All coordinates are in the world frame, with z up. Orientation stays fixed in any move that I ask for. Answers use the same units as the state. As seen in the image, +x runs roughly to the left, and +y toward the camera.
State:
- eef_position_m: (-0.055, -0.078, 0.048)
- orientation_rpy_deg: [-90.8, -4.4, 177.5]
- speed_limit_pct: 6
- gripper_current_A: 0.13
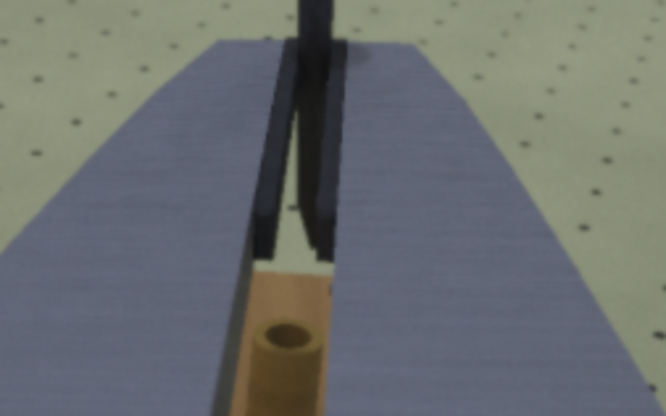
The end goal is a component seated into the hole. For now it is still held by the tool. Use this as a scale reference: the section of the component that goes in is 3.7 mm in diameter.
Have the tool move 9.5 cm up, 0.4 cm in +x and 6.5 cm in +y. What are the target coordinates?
(-0.051, -0.013, 0.143)
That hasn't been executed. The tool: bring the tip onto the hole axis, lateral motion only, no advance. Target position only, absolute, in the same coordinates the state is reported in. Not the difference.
(-0.053, -0.080, 0.048)
